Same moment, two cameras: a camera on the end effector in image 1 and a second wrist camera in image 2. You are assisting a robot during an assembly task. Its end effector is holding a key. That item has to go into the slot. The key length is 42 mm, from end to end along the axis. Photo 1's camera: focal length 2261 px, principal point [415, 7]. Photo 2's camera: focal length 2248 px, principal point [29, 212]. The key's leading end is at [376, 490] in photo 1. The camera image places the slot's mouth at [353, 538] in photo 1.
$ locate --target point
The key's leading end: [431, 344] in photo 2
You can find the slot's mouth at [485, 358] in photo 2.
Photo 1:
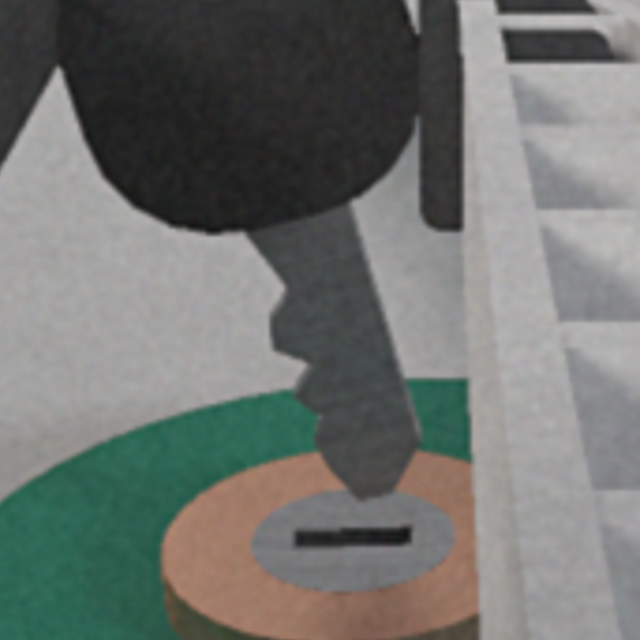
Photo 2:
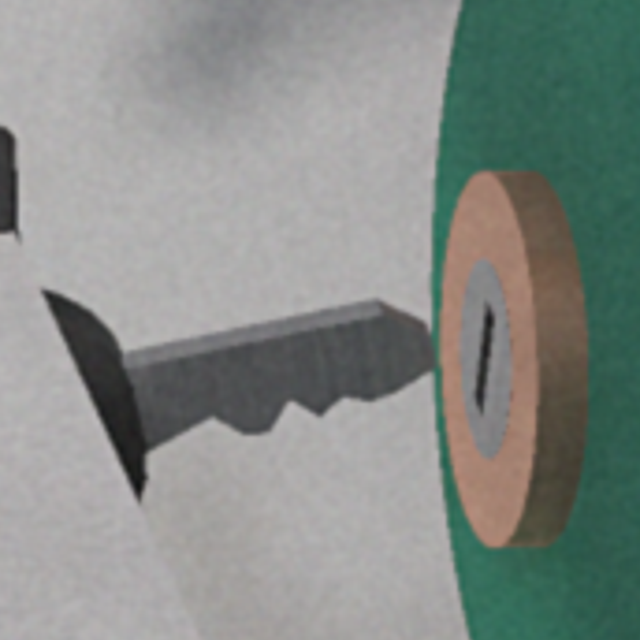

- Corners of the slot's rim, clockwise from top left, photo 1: [294, 530], [412, 527], [412, 545], [292, 549]
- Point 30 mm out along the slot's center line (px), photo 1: [329, 112]
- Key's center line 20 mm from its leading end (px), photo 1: [290, 215]
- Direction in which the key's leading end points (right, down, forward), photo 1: [0.27, 0.93, 0.26]
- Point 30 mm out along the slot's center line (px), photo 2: [44, 366]
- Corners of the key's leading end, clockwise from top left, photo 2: [426, 322], [433, 338], [437, 367], [430, 350]
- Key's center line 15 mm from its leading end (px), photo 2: [212, 391]
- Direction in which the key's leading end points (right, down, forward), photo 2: [0.98, -0.21, -0.06]
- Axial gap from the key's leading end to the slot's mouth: 4 mm
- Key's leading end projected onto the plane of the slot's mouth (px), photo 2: [491, 343]
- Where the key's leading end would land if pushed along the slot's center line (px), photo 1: [379, 544]

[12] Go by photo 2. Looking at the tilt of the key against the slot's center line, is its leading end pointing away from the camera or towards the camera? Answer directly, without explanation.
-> Towards

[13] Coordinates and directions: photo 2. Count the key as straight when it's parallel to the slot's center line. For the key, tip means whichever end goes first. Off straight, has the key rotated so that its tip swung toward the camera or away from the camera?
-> Toward the camera

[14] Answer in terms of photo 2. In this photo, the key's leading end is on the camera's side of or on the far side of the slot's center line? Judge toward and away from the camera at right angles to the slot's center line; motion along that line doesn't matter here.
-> Camera's side

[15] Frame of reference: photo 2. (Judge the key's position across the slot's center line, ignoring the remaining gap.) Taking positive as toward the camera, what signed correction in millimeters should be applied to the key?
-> -2 mm

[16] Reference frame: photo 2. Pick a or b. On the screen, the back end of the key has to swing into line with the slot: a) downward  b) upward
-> b

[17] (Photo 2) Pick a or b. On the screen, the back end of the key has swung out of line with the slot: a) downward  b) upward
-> a
